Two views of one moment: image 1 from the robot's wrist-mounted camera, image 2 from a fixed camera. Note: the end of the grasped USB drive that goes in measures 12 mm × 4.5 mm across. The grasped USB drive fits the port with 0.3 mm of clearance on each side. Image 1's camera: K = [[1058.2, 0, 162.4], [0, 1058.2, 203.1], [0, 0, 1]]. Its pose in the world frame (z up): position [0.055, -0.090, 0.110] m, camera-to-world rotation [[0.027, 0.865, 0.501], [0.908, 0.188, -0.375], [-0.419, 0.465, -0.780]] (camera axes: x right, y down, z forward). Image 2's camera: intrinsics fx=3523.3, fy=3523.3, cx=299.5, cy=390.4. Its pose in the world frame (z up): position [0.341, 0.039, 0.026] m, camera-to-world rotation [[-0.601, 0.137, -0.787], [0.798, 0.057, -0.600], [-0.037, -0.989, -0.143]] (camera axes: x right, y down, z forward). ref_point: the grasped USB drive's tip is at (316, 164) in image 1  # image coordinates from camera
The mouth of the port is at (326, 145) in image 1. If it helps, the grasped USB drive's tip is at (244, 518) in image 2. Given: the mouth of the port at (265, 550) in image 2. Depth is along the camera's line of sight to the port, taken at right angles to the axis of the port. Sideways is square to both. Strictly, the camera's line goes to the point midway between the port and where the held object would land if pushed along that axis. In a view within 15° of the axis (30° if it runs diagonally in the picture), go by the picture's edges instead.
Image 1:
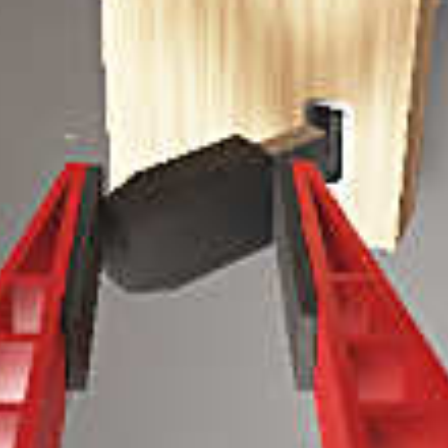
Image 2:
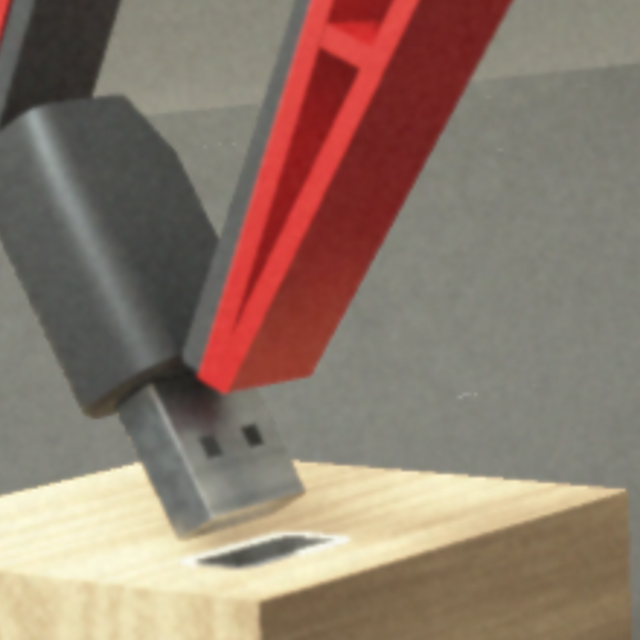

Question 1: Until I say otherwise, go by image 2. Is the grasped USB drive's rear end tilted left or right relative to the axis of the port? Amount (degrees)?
Left, 23°
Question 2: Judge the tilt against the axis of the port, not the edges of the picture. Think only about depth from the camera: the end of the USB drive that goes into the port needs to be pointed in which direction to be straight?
Away from the camera
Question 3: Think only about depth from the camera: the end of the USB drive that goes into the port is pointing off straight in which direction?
Toward the camera
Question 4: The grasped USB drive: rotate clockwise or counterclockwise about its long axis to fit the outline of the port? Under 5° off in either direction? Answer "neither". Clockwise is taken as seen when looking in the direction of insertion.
neither
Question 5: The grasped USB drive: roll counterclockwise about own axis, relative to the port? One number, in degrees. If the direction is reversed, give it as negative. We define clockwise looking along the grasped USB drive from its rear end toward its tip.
0
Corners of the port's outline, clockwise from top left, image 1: (311, 103), (345, 109), (340, 185), (308, 179)
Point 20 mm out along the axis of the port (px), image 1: (281, 208)
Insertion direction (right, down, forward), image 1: [0.42, -0.47, 0.78]
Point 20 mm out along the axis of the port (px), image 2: (255, 298)
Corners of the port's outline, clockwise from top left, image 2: (189, 562), (287, 534), (338, 540), (241, 567)
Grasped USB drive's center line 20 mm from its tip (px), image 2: (135, 292)
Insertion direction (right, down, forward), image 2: [0.04, 0.99, 0.14]
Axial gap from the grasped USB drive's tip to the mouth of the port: 2.9 mm
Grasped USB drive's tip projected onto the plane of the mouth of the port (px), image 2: (245, 554)
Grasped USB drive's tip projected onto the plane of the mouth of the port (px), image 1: (322, 155)
